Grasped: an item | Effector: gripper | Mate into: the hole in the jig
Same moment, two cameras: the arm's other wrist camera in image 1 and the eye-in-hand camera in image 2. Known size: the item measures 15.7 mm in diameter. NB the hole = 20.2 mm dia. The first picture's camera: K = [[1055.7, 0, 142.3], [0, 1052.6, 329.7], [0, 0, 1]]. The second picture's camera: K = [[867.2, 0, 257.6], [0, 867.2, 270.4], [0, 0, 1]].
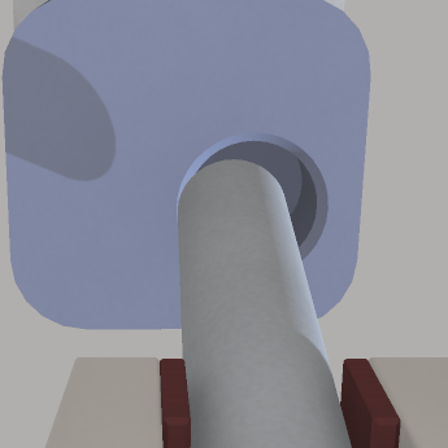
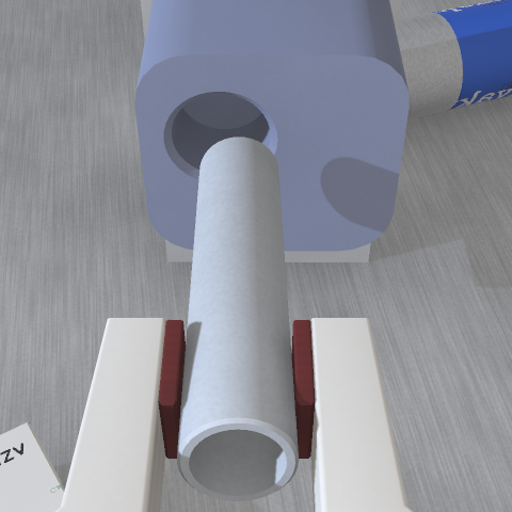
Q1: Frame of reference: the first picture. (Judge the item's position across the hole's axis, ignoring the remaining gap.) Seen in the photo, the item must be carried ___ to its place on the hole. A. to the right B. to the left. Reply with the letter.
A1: A
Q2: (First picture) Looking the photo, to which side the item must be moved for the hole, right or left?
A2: Right
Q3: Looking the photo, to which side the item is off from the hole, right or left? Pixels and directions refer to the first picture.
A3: Left
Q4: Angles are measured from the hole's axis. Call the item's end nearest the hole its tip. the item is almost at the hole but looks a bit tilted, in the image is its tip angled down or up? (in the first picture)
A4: its tip is angled up.
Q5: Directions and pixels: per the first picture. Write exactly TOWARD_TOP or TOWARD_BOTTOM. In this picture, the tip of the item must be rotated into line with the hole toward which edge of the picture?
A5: TOWARD_BOTTOM
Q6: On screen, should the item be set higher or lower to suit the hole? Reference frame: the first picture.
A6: lower
